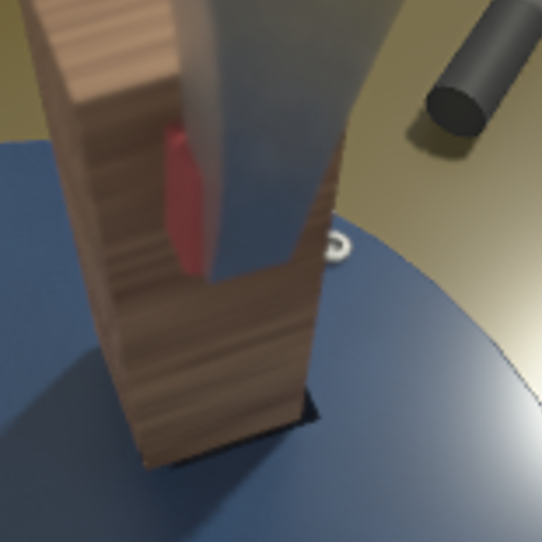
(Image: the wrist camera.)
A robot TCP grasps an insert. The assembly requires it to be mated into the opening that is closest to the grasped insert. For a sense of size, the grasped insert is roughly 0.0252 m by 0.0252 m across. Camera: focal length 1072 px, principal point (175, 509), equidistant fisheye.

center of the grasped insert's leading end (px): (196, 374)
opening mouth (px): (215, 375)
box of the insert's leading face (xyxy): [96, 285, 300, 471]
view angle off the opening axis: 27 deg
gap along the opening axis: 2.5 mm
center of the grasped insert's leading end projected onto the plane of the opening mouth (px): (196, 381)
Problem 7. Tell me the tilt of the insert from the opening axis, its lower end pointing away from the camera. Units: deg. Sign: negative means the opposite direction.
+1
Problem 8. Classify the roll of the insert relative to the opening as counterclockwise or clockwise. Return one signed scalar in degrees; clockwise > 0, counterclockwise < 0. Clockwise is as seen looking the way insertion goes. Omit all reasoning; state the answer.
0
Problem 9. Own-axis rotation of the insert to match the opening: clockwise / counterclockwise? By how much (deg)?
0 deg
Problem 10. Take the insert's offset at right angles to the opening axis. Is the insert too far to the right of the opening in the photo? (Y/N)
N
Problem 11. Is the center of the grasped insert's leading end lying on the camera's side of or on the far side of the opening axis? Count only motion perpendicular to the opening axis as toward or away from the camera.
camera's side
